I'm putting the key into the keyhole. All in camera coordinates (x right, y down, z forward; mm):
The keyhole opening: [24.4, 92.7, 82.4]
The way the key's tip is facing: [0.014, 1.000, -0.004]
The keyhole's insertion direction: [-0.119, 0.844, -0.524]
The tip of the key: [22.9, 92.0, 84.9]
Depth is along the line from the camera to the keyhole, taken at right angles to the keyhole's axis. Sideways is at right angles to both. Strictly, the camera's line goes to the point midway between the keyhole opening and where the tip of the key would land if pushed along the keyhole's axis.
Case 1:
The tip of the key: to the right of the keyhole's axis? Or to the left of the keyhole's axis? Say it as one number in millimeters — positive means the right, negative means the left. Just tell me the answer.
-2.0

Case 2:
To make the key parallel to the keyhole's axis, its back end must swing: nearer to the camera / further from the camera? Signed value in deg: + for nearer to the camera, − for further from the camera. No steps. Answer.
-32

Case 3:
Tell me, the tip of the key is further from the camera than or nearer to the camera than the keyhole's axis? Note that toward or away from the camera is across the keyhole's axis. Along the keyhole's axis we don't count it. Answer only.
Further
